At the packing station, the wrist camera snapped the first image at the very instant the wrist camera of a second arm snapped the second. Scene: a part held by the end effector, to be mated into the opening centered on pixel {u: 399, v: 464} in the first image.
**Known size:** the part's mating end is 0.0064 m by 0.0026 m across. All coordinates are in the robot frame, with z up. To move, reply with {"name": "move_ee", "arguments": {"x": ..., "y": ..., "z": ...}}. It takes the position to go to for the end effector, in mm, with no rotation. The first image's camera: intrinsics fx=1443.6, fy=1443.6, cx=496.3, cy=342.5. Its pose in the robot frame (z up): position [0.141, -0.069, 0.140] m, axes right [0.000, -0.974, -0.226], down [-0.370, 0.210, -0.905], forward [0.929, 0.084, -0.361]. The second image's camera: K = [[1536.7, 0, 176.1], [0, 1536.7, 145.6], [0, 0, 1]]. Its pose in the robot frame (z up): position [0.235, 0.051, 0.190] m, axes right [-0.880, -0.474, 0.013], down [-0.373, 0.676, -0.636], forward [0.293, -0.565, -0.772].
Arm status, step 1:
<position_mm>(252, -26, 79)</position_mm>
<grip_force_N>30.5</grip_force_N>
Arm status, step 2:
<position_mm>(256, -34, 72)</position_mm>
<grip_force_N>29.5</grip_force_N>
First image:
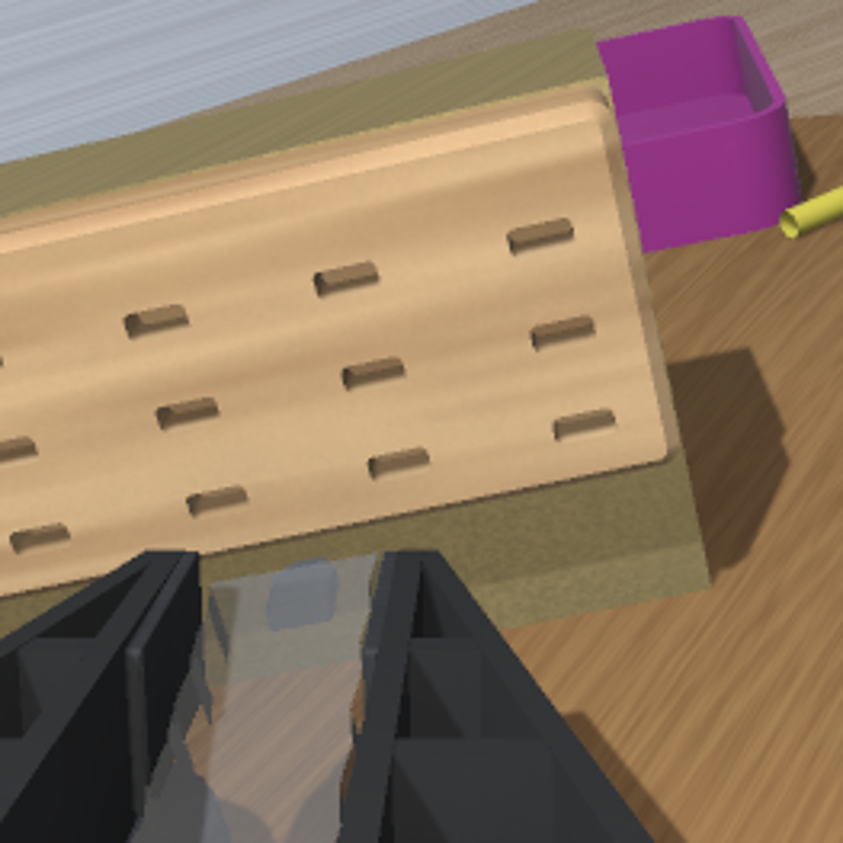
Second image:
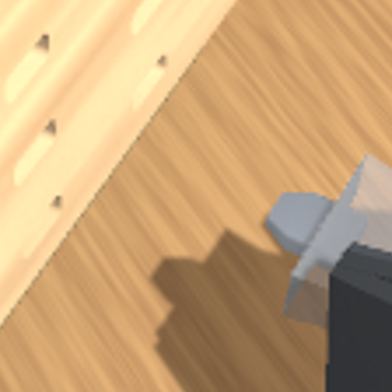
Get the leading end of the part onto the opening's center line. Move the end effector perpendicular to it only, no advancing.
{"name": "move_ee", "arguments": {"x": 256, "y": -42, "z": 72}}
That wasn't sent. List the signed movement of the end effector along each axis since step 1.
(4, -8, -7)
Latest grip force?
29.5 N
